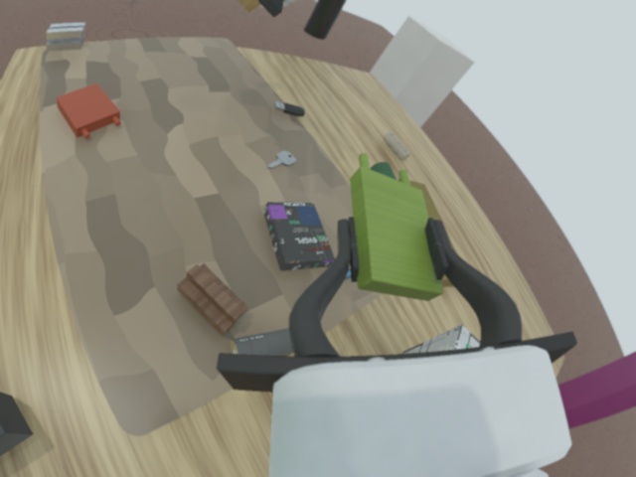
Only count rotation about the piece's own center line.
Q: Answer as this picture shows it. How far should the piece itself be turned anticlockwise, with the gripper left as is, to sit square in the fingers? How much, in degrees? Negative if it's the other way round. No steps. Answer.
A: 26
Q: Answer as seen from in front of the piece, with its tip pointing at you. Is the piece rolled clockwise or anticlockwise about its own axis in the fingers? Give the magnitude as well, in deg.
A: anticlockwise, 26 degrees
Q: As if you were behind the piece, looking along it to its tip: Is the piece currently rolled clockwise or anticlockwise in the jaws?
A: clockwise
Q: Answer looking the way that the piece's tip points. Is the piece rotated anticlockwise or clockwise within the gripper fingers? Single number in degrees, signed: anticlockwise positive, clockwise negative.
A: -26
